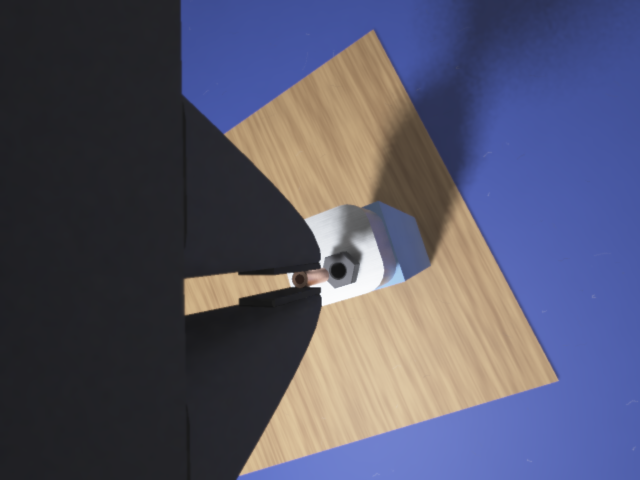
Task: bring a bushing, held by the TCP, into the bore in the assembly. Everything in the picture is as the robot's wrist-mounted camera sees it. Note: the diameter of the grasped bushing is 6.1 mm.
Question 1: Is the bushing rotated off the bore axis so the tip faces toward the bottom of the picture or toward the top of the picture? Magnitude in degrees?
down, 1°
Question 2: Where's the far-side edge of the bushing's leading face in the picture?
(314, 276)
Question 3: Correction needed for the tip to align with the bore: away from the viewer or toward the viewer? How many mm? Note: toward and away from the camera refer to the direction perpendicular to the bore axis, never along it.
toward, 3.2 mm
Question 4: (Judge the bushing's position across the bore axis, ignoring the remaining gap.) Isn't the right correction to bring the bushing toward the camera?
Yes
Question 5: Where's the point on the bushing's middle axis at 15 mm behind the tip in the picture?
(305, 278)
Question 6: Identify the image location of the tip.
(321, 275)
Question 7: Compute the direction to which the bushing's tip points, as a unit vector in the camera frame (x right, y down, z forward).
[0.37, 0.02, 0.93]
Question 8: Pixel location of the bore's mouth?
(337, 270)
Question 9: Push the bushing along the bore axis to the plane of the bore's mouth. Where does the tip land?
(331, 273)
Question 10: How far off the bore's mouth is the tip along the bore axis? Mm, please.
10.6 mm
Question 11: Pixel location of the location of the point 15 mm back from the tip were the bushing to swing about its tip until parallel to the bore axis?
(305, 278)
